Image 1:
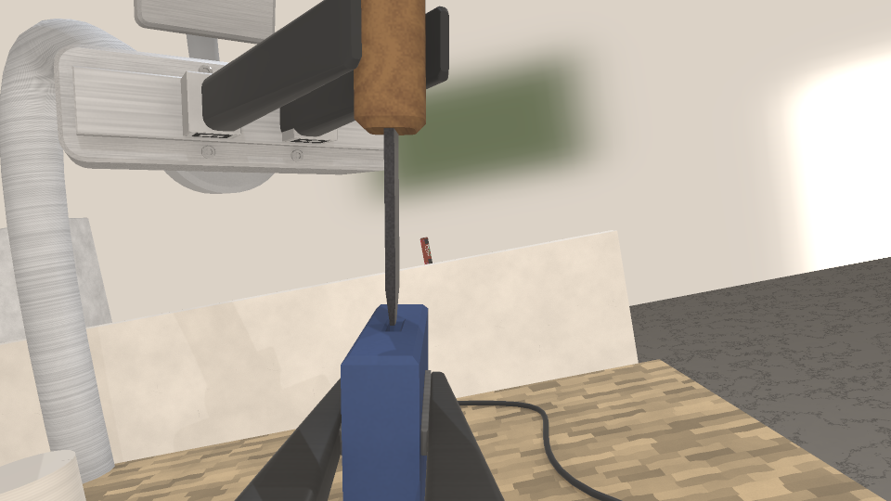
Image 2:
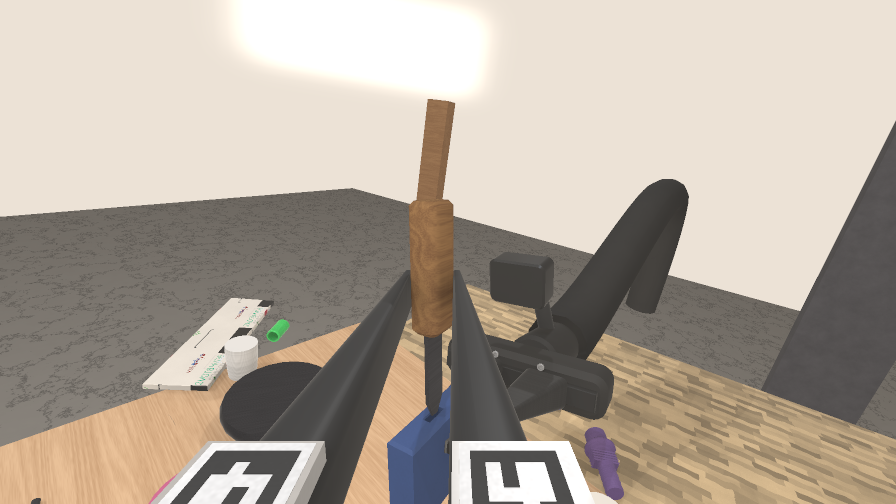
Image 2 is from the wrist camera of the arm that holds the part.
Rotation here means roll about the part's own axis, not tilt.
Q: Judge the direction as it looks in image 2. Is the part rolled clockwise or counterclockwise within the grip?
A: clockwise
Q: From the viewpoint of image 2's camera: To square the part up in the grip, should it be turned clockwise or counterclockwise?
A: counterclockwise
